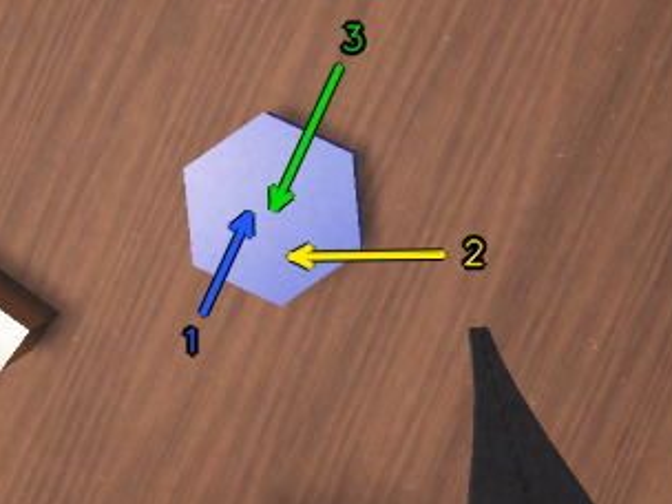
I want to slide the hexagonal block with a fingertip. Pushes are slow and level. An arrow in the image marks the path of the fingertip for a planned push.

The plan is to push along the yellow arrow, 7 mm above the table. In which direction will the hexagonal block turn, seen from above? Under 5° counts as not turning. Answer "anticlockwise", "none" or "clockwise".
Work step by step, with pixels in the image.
The push goes from [442, 254] to [292, 256].
In the image, it goes mostly left.
The center of mass is at [275, 207].
The push's line passes below the center of mass.
Pushing left, below the center of mass, turns it clockwise.
Answer: clockwise
